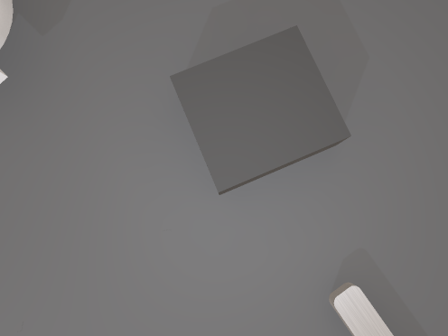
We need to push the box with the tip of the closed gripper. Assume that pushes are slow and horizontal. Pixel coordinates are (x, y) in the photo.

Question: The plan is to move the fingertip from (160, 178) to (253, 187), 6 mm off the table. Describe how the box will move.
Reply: It slides, and turns counterclockwise by about 30° (seen from above).
